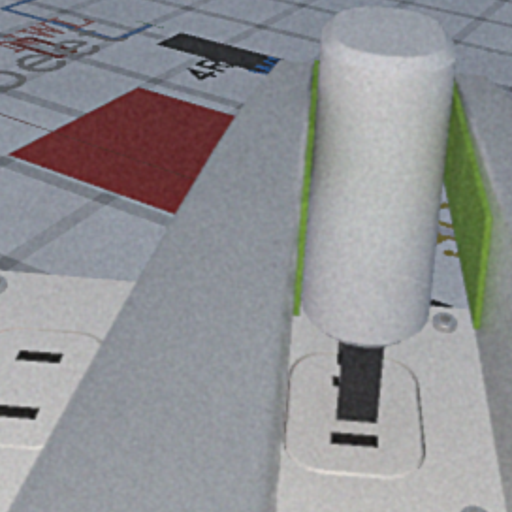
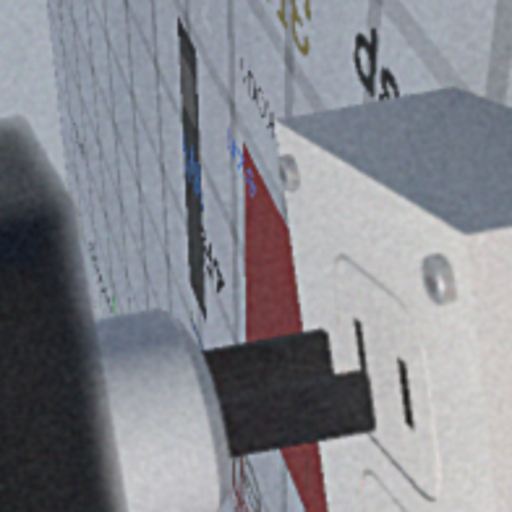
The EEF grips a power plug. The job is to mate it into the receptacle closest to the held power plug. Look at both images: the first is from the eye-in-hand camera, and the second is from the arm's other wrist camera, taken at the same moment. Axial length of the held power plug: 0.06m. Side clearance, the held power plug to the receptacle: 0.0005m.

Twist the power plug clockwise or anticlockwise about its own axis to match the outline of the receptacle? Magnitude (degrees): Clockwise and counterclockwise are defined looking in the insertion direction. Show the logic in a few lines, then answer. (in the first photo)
Across its leading end, its midline runs from [336, 389] to [375, 392]
Matched to the receptacle, that would run from [336, 389] to [375, 392]
So it's rolled about 0°
=> 0°
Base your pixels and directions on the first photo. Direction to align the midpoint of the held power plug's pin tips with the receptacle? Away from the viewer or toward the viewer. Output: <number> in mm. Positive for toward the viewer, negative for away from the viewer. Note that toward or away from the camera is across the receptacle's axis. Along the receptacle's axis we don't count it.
0.0
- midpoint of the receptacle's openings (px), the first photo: [354, 410]
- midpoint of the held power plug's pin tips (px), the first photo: [356, 391]
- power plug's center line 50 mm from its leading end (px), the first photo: [382, 96]
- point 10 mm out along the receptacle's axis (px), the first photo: [359, 354]
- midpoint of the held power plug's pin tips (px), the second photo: [350, 376]
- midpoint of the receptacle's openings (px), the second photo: [382, 371]
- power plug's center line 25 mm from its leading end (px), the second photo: [117, 420]
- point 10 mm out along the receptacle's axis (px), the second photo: [288, 388]
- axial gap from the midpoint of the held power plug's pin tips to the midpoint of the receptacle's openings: 3.4 mm
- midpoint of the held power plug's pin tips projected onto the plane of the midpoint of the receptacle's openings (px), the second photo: [382, 371]
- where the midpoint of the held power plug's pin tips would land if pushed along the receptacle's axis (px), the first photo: [354, 410]
